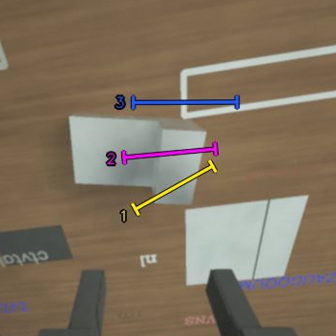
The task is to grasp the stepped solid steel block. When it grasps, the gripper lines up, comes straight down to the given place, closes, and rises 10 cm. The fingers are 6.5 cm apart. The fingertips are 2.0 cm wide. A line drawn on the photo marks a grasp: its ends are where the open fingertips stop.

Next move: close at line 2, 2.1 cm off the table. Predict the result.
It's held firmly, and lifts cleanly.
